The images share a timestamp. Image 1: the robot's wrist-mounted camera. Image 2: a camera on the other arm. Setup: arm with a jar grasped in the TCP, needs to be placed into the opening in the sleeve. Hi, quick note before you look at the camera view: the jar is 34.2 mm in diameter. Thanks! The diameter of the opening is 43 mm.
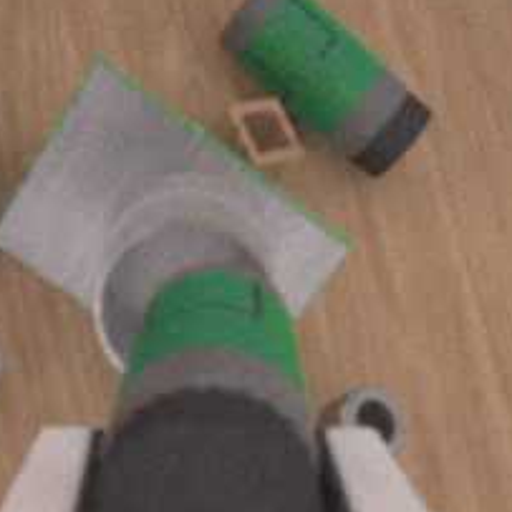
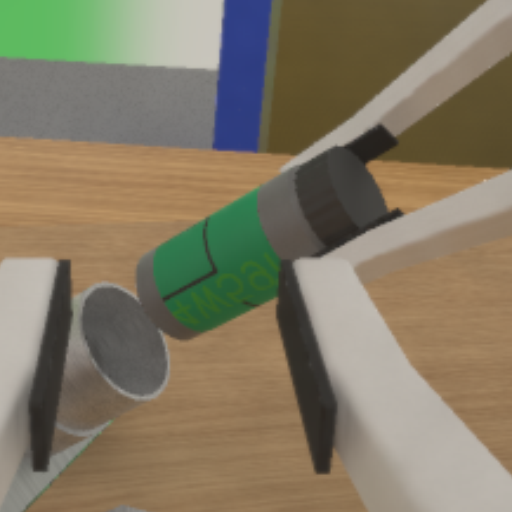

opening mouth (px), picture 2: x=125, y=340
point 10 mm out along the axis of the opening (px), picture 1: x=186, y=325
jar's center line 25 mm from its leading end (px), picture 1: x=213, y=375
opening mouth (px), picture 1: x=186, y=312

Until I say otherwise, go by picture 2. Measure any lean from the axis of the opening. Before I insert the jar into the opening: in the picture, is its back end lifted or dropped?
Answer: Dropped

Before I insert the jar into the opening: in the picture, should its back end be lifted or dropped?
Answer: Lifted
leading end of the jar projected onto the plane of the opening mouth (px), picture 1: x=213, y=305

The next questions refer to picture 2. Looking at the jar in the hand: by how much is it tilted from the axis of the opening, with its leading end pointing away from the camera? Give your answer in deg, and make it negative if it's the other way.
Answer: 2
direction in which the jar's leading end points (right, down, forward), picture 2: [-0.70, 0.41, 0.58]
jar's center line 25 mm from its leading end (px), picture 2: x=219, y=268
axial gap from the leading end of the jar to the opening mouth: 22 mm
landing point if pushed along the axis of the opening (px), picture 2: x=123, y=322

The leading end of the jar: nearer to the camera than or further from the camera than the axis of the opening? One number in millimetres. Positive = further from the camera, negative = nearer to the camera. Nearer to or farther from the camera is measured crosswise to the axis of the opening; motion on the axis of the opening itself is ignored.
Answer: 4

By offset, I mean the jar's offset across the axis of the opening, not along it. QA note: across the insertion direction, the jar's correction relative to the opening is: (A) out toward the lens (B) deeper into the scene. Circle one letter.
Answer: A
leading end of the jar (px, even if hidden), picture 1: x=216, y=334
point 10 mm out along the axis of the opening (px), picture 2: x=145, y=328
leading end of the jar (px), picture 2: x=166, y=297
